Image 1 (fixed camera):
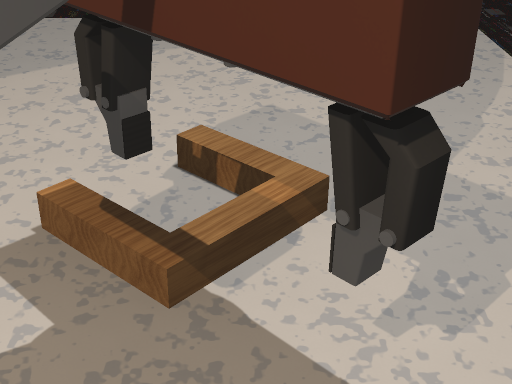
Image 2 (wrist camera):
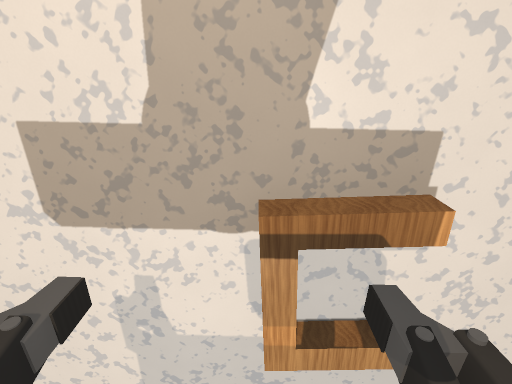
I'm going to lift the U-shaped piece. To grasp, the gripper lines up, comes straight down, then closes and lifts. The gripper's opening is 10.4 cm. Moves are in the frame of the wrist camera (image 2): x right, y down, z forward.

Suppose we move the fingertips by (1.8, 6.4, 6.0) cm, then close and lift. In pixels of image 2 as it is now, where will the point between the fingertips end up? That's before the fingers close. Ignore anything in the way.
(268, 362)

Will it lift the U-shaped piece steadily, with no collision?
No.

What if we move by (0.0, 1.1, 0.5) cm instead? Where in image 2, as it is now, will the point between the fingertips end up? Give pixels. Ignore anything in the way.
(228, 317)

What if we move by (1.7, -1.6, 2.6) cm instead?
(269, 239)
